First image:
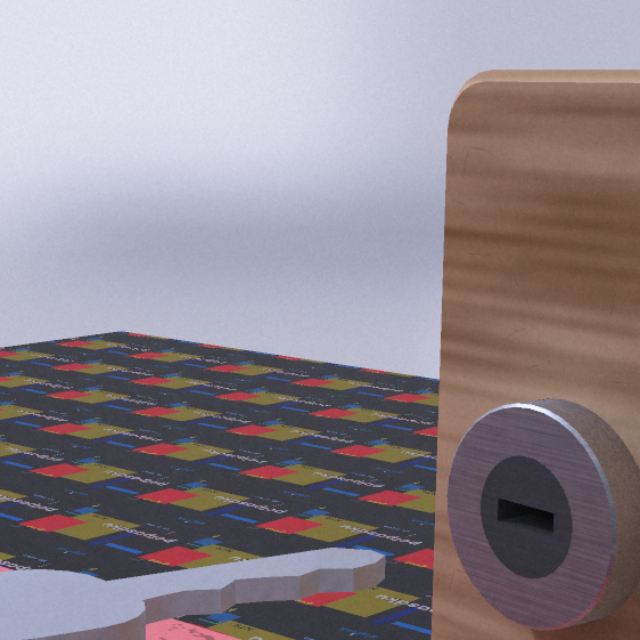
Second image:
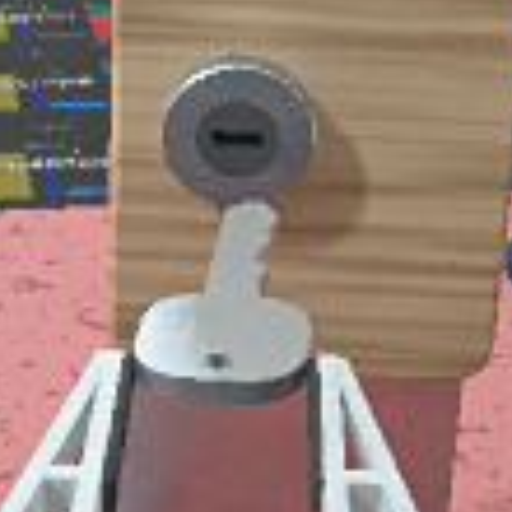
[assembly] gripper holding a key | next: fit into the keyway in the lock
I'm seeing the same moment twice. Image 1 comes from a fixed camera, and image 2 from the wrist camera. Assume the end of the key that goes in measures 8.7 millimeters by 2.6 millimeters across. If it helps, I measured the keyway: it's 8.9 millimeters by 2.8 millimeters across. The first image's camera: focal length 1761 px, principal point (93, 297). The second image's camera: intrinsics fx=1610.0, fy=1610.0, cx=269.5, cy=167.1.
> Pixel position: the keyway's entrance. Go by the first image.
(525, 517)
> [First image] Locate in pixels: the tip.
(377, 564)
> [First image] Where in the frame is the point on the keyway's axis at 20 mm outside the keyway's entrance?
(400, 539)
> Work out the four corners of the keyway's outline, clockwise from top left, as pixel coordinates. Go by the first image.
(498, 497), (554, 513), (553, 536), (497, 520)
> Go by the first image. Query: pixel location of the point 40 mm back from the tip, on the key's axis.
(52, 614)
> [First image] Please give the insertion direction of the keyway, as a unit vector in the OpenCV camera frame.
[0.84, -0.06, 0.54]
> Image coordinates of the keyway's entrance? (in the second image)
(238, 139)
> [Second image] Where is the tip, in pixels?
(254, 209)
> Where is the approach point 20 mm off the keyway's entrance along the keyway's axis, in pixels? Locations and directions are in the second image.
(235, 186)
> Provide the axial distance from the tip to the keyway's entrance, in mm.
26.4 mm
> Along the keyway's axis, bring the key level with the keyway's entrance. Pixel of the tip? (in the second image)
(257, 146)
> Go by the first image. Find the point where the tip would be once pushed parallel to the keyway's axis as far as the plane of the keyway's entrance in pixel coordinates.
(546, 531)
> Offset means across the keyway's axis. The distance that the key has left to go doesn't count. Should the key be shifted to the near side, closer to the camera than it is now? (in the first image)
No
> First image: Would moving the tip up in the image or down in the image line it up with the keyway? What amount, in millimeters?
Up, 2.2 mm
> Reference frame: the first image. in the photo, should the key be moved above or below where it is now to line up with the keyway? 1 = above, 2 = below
1
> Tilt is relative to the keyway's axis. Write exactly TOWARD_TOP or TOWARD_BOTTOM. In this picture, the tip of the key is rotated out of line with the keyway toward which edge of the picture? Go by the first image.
TOWARD_BOTTOM
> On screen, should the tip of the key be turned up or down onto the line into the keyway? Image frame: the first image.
up
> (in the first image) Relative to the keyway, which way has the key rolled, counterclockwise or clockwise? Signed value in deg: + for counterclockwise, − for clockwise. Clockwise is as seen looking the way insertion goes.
1
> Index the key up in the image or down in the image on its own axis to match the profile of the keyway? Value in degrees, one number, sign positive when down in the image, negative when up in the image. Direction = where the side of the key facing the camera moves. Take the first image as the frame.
1
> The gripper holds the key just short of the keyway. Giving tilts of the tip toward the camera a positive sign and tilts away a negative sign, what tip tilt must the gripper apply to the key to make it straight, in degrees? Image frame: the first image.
-4°
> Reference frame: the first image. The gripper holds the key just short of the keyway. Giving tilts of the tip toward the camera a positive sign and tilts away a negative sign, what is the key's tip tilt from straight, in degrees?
+4°
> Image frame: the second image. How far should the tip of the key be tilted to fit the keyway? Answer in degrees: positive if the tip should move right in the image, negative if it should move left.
-5°
